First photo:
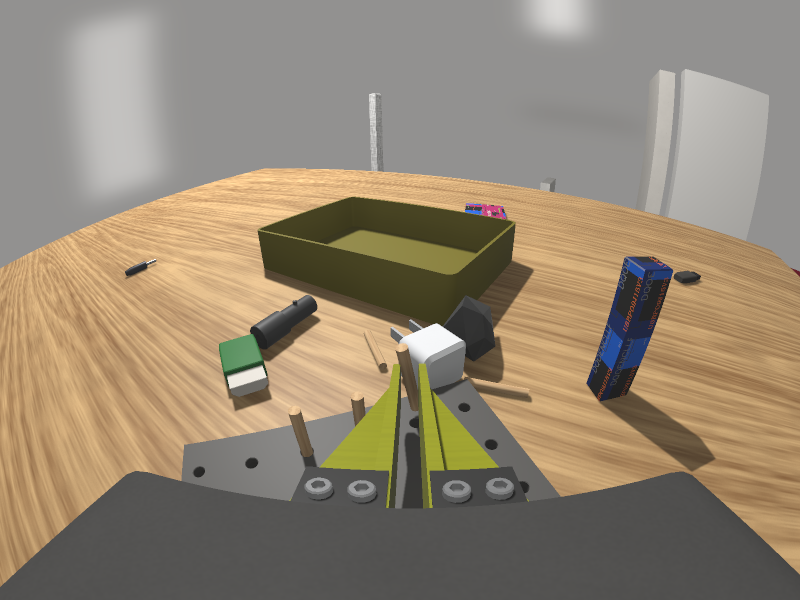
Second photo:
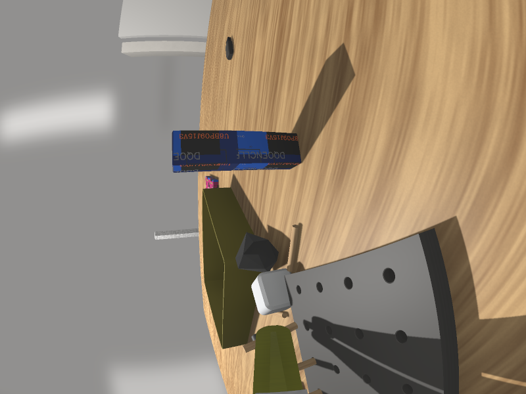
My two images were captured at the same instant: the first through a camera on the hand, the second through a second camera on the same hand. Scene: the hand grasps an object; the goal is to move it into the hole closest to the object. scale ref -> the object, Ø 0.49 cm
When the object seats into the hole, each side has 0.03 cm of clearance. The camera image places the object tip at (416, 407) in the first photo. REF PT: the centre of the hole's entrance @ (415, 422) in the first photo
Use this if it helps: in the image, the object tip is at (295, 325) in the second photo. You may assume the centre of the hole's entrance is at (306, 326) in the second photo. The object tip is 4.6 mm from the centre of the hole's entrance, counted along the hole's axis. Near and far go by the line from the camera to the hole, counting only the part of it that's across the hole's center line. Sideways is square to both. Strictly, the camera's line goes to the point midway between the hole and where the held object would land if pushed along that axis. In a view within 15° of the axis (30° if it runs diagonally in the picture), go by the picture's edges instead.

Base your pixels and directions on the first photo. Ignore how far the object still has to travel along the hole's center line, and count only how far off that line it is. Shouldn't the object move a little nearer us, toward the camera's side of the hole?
Yes
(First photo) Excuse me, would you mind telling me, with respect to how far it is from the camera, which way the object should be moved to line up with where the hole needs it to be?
Nearer the camera
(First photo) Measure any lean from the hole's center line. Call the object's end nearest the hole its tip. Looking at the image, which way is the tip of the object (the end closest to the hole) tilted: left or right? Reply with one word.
right
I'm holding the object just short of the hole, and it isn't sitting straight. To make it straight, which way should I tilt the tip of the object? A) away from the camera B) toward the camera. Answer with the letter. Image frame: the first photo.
B
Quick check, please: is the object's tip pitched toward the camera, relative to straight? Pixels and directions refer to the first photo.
No
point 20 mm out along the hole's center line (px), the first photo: (416, 390)
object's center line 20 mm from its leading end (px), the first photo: (408, 375)
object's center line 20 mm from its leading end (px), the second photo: (267, 338)
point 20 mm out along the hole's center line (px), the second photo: (276, 336)
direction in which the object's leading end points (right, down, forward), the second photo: [0.88, -0.22, 0.42]
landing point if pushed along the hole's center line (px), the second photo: (302, 323)
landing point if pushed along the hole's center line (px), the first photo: (415, 414)
